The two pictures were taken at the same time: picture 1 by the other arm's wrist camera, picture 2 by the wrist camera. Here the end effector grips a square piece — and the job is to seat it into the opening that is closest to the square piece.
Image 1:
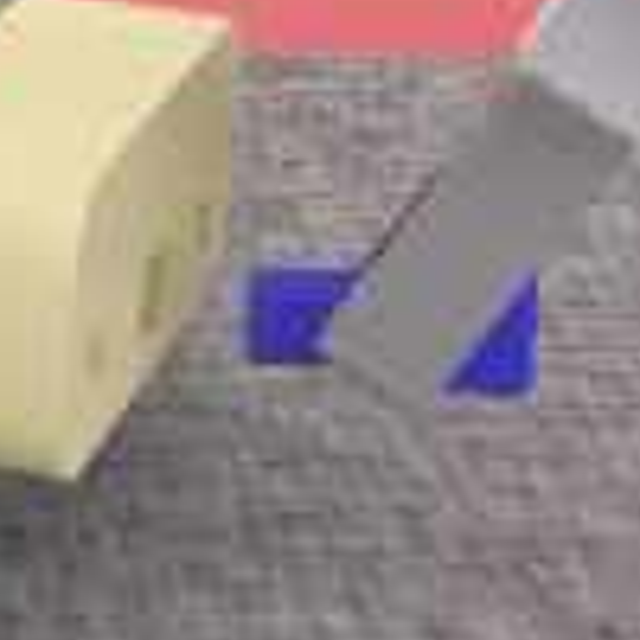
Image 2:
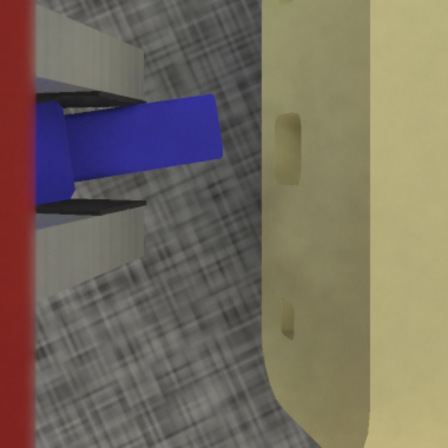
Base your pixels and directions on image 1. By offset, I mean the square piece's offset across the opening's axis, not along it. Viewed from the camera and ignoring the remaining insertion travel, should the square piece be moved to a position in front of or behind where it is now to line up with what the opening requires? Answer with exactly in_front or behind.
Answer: behind
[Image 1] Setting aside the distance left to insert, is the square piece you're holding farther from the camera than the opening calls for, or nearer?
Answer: Nearer
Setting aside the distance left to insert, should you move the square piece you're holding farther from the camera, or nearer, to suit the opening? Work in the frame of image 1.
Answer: Farther
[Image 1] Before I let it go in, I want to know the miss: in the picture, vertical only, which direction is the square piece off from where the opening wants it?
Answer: Down
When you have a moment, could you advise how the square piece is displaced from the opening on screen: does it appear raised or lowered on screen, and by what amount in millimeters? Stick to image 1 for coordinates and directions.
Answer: Lowered, 1 mm
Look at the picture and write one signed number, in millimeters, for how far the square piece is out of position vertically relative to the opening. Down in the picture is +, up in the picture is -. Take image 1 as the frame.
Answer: +1 mm
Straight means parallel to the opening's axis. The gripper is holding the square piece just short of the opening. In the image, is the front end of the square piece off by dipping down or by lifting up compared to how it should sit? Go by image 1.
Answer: down
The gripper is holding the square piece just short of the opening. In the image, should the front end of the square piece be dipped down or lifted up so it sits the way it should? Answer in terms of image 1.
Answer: up
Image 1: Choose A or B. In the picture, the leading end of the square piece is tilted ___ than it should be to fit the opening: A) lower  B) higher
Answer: A
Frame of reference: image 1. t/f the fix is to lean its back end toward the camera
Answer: true
